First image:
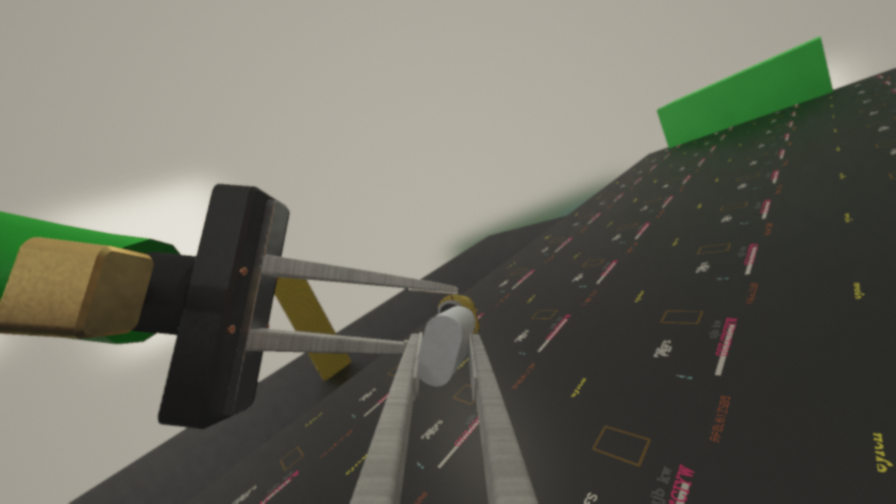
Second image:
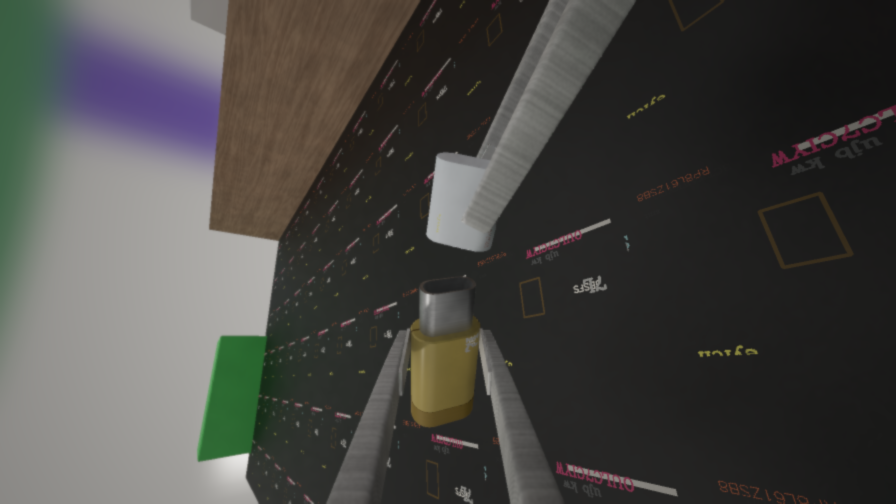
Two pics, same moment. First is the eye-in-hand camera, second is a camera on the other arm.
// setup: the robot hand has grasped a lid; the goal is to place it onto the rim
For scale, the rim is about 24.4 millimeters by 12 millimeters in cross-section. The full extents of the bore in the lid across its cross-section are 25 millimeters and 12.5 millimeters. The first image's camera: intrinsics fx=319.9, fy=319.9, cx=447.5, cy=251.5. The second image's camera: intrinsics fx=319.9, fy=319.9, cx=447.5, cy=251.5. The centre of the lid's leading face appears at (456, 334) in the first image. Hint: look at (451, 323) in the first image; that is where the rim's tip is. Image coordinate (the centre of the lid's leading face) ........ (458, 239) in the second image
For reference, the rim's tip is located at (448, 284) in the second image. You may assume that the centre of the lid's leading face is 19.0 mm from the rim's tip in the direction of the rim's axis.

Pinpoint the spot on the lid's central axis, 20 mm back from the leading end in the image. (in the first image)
(446, 343)

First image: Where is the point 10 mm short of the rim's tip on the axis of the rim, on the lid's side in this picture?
(449, 324)

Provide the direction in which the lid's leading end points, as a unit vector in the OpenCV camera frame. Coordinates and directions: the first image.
[0.24, 0.06, 0.97]

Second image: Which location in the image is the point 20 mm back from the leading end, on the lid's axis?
(467, 193)

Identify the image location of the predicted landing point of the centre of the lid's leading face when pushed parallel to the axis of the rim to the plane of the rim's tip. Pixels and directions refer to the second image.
(456, 279)

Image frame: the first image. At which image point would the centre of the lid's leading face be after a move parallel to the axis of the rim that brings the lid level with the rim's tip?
(460, 331)

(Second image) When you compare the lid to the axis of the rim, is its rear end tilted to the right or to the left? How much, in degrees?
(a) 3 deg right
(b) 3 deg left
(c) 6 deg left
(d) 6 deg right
d

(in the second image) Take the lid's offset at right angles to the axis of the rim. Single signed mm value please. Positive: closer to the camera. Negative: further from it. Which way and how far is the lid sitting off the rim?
-5.3

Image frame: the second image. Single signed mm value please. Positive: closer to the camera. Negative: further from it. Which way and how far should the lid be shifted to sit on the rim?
5.3

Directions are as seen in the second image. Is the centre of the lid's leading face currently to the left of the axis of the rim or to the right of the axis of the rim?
right

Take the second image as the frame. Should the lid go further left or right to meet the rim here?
left

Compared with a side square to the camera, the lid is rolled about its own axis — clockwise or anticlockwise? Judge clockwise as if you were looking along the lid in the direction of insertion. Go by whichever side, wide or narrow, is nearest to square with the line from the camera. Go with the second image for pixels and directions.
clockwise

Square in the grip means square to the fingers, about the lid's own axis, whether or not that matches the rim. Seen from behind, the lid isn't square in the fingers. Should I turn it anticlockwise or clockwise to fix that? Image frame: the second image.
anticlockwise

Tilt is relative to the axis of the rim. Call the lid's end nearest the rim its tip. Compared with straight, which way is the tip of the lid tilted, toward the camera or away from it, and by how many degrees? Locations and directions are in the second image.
Away from the camera, 5°

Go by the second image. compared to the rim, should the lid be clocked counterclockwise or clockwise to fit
counterclockwise

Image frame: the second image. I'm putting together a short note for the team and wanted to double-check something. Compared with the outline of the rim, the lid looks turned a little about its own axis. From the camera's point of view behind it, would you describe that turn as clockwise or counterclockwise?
Clockwise

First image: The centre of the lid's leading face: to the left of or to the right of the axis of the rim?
right

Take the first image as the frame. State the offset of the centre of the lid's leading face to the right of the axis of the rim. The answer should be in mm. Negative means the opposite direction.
4.8

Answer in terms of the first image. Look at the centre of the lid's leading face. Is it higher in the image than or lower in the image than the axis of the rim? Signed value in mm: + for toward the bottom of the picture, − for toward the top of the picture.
4.1

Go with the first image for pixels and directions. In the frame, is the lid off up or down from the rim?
down
